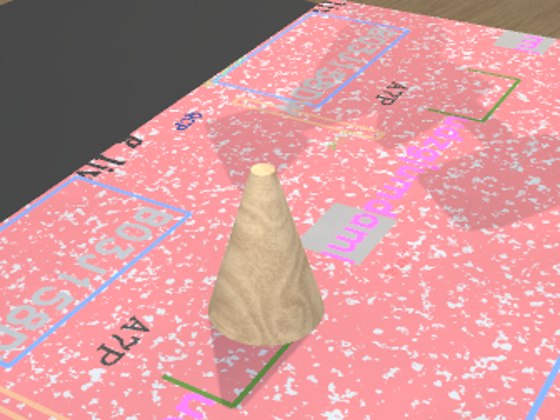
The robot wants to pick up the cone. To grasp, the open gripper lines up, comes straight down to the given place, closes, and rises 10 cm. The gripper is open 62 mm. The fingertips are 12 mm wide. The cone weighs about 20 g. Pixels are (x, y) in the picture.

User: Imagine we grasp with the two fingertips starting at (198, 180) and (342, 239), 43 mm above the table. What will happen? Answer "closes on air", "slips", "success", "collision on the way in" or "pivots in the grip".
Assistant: success
